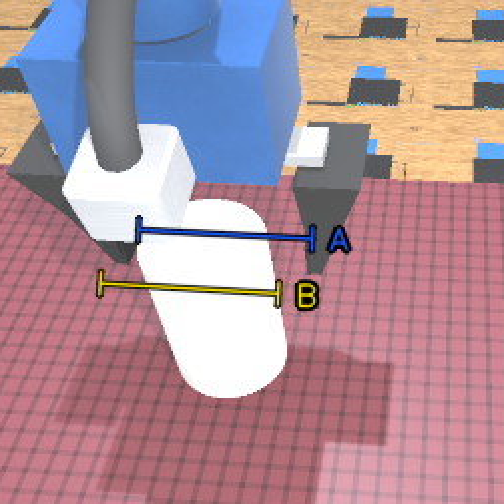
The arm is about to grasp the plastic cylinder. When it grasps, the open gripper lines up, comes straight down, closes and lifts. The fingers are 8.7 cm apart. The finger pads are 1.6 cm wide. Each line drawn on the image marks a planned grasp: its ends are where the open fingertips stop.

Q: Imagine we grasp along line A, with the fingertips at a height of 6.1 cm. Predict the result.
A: It slips out of the fingers as they lift.
